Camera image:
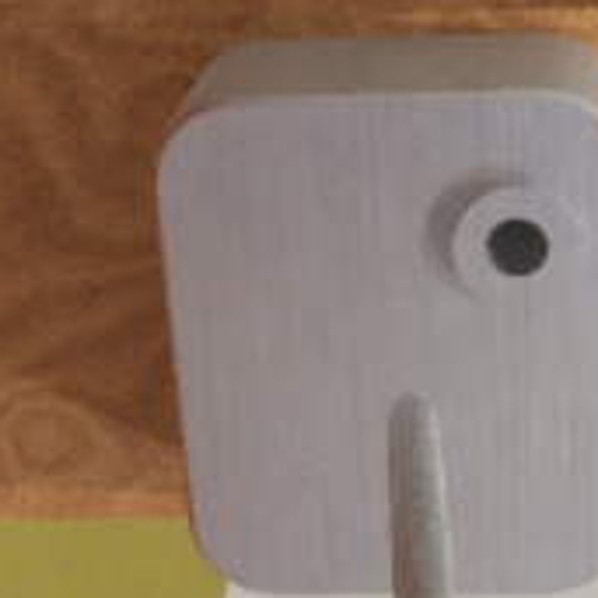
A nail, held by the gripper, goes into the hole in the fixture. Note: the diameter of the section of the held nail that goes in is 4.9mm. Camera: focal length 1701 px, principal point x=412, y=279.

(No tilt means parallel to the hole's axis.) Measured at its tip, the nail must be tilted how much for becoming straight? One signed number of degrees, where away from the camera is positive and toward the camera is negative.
-2.0°
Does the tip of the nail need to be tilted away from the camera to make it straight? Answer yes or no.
no
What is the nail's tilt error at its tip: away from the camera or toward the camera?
The tip is off by 2.0° away from the camera.
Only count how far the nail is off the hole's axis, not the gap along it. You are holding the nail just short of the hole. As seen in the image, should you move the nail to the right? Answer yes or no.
Yes
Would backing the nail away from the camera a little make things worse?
Yes
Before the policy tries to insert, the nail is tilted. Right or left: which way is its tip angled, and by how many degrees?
Left, 5.4 degrees
